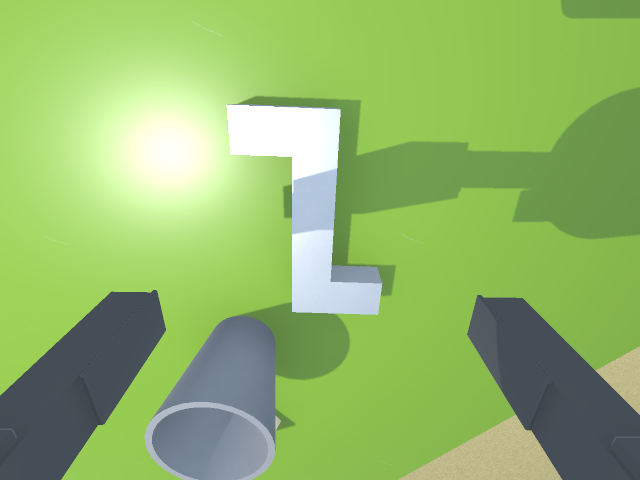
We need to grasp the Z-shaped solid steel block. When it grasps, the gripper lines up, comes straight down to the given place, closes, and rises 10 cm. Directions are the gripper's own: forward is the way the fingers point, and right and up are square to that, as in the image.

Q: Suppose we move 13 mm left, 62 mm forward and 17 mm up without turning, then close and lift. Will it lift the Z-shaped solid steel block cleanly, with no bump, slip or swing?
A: No.
